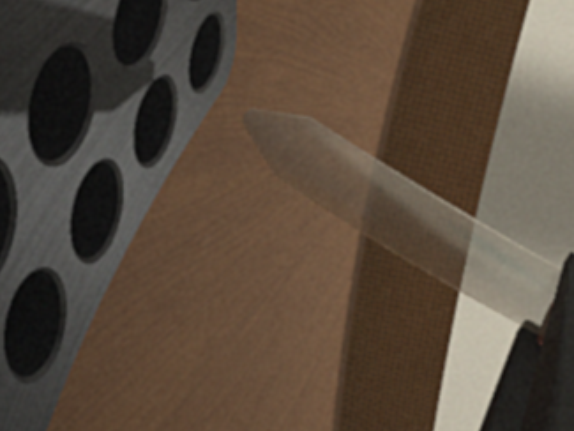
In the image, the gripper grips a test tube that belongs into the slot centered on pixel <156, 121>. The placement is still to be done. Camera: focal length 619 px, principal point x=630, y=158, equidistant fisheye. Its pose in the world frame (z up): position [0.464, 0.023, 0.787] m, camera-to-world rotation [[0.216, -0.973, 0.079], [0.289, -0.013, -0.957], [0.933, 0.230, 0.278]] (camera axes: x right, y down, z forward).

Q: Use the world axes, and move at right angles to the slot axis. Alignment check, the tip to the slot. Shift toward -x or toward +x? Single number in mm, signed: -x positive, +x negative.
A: 6.1
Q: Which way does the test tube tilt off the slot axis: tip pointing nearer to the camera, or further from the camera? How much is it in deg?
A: further, 3.9°
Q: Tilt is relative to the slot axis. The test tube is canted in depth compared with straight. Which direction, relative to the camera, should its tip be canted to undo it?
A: Toward the camera
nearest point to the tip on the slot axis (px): x=223, y=140
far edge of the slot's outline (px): x=173, y=125
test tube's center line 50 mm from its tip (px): x=429, y=232
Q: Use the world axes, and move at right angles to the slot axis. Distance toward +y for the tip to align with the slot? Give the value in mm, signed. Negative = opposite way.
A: 11.7
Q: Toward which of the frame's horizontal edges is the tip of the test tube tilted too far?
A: Toward the top edge
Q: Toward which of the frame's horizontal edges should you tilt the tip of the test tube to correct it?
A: Toward the bottom edge
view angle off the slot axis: 62.7°
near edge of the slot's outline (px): x=137, y=117
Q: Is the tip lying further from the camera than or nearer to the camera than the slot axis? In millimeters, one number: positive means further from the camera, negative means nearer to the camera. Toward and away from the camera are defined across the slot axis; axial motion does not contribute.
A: 11.5
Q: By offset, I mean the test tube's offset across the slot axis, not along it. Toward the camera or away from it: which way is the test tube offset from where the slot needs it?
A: Away
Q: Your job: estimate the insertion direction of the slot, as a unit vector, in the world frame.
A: [0.00, 0.00, -1.00]
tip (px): x=247, y=115
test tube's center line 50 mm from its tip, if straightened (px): x=455, y=167
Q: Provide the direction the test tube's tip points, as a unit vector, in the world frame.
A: [0.30, -0.07, -0.95]
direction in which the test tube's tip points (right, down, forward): [-0.84, -0.51, -0.17]
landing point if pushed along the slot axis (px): x=183, y=99
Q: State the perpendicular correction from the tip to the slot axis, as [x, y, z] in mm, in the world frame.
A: [-6.1, 11.7, 0.0]
